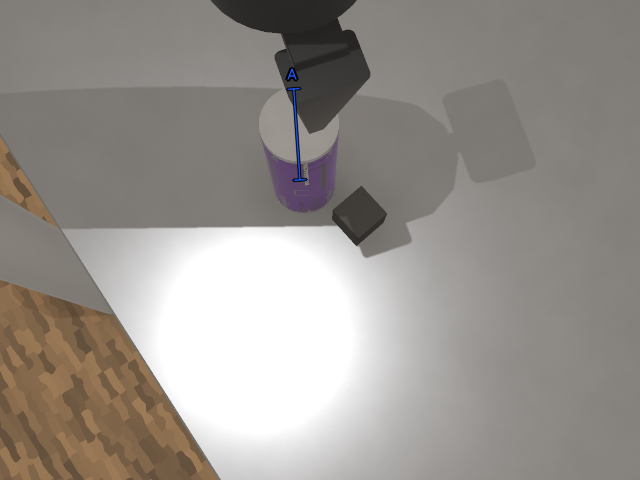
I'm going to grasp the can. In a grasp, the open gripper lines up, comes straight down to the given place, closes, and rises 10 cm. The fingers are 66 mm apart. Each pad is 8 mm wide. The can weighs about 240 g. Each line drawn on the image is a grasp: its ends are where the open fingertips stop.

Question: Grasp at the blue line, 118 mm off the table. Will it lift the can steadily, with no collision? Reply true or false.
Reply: true

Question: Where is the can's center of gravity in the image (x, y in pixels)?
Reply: (302, 157)
